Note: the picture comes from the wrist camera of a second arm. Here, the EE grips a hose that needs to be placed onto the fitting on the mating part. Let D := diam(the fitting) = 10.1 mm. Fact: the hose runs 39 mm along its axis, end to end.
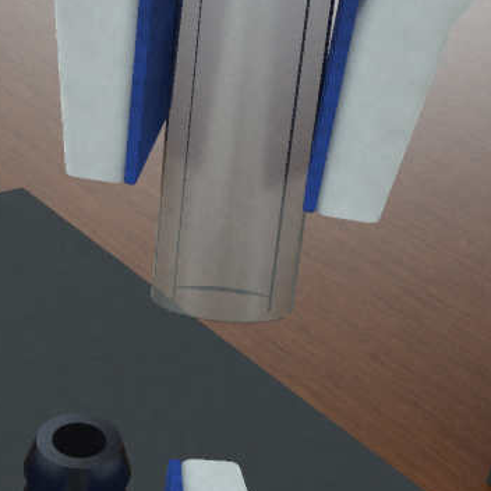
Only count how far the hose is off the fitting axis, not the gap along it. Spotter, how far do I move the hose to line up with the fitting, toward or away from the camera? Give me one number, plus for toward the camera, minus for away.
+22.1 mm

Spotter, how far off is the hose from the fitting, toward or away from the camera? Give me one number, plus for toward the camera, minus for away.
-22.1 mm

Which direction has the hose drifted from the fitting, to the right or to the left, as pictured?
It has drifted to the right.

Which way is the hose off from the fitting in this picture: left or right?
right

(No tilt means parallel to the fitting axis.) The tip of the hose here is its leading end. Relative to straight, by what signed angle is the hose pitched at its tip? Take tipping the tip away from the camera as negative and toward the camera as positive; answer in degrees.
+16.3°
